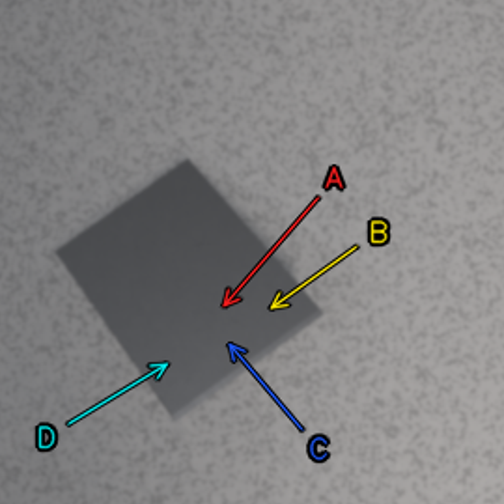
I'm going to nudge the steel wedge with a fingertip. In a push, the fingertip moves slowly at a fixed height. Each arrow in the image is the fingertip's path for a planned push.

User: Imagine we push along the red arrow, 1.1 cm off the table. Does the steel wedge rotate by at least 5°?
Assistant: Yes
